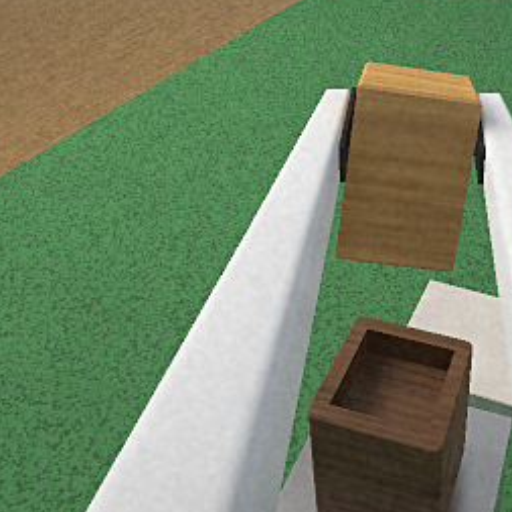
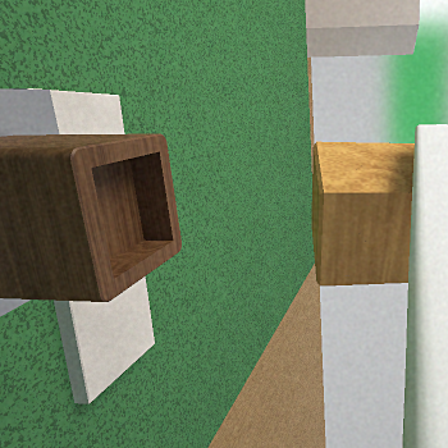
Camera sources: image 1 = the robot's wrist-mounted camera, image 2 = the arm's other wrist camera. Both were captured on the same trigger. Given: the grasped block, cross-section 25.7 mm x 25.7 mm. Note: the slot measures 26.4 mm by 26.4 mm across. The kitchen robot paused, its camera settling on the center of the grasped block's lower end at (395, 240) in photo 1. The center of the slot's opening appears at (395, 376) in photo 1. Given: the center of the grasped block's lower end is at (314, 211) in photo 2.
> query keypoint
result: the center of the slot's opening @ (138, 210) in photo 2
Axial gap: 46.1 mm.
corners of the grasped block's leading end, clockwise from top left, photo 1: (348, 213), (442, 225), (448, 271), (338, 259)
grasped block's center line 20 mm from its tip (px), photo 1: (407, 161)
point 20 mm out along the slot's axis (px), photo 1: (395, 321)
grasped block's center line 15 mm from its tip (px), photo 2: (374, 211)
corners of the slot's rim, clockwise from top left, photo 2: (91, 167), (159, 151), (173, 240), (113, 279)
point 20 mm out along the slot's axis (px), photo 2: (213, 210)
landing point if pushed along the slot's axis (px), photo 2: (138, 209)
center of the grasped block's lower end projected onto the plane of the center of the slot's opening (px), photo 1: (394, 376)
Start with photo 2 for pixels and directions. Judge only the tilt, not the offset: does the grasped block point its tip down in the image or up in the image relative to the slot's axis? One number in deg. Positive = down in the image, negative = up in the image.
1
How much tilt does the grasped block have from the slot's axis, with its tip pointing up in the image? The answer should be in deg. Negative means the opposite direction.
-1
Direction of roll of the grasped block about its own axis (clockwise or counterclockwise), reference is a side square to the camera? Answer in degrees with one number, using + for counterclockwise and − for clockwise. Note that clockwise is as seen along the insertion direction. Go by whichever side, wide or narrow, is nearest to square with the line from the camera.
33
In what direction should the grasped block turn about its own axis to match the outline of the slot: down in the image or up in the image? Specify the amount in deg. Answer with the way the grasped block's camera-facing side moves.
17° up
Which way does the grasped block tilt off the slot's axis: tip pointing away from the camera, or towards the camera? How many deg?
15° towards
